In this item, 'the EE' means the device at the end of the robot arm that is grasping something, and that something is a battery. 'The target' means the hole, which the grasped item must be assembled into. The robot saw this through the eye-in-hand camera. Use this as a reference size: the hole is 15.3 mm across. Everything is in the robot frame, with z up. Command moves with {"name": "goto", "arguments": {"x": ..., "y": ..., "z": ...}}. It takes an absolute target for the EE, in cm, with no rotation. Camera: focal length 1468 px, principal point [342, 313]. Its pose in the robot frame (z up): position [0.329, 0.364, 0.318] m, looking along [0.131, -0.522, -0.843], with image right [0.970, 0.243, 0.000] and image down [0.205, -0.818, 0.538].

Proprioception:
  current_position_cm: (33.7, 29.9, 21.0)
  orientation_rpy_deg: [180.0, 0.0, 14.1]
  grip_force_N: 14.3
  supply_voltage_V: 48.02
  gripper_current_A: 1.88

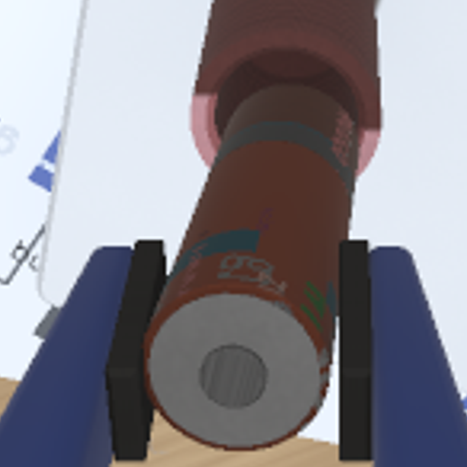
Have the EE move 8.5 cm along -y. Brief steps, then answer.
Now at (33.7, 29.9, 21.0)
Move by (0.0, -8.5, 0.0)
x: 33.7 + 0.0 = 33.7
y: 29.9 - 8.5 = 21.4
z: 21.0 + 0.0 = 21.0
=> {"name": "goto", "arguments": {"x": 33.7, "y": 21.4, "z": 21.0}}
